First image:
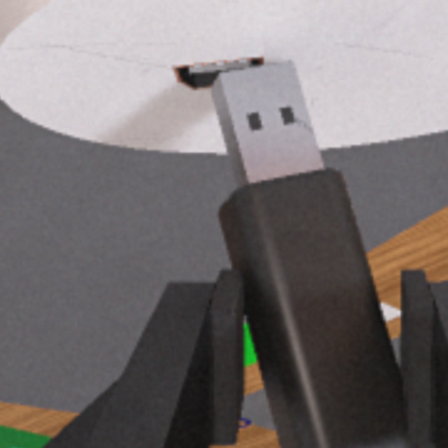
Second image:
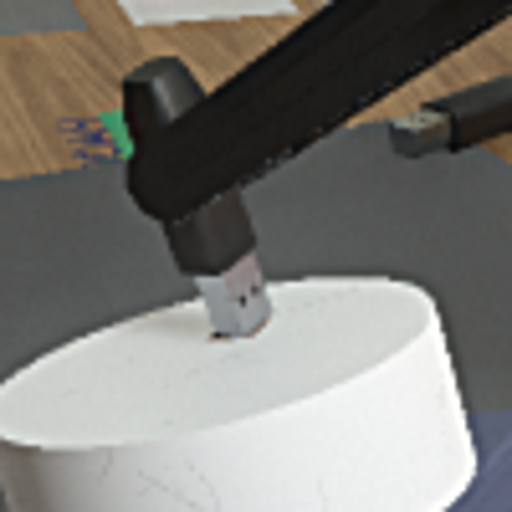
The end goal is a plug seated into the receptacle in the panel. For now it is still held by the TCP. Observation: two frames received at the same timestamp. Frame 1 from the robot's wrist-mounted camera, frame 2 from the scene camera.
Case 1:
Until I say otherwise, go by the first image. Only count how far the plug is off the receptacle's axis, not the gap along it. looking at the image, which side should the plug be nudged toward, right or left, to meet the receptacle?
left

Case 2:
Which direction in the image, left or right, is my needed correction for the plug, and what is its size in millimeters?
Left, 3 mm

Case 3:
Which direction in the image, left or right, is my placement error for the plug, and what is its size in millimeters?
Right, 3 mm

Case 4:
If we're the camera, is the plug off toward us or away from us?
toward us

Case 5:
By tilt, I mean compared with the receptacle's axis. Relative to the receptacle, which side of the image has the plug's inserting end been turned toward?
Left

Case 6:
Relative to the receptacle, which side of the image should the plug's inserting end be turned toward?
Right

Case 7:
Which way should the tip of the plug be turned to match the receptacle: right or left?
Right
